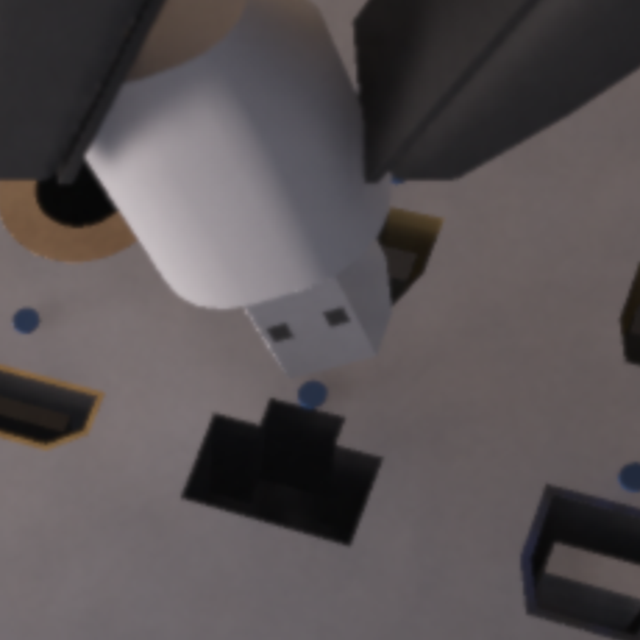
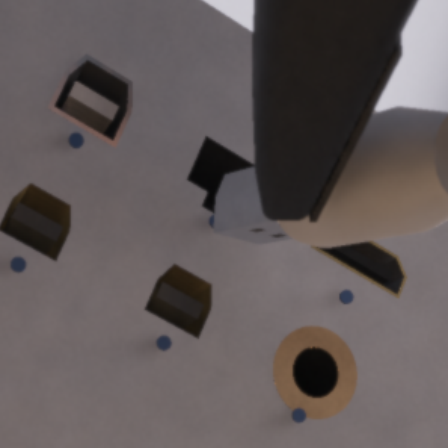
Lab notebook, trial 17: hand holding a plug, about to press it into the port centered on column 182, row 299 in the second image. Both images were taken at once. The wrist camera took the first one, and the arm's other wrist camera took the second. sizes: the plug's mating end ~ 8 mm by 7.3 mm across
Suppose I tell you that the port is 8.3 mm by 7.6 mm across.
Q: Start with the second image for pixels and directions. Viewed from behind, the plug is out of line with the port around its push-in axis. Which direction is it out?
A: Counterclockwise

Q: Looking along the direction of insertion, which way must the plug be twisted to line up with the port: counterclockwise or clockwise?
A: clockwise

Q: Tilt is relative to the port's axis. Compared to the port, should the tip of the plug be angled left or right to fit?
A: Right.

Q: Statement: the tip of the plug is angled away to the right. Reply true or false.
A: false

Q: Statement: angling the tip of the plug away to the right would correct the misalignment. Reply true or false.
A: true

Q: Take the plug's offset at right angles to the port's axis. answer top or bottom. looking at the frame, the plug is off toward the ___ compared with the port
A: top

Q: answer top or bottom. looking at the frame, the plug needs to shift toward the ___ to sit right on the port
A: bottom

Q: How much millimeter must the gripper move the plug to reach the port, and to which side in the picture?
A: 4.2 mm to the left

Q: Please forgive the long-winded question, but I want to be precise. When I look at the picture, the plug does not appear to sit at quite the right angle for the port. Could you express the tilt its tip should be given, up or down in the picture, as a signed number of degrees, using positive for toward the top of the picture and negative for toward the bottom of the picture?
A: -8°

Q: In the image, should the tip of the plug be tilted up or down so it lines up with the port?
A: down
